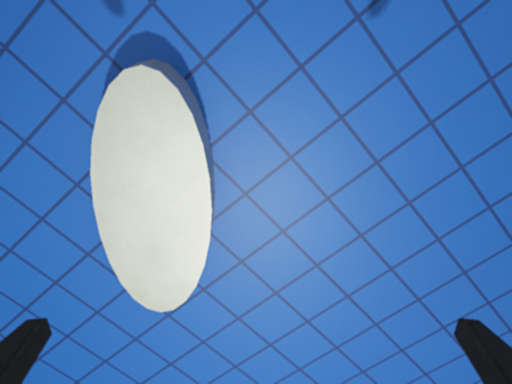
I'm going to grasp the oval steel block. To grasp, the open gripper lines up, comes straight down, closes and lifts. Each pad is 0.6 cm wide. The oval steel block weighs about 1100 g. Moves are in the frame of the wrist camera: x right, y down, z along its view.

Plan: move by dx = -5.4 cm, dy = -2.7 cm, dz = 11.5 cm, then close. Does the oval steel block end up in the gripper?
Yes.
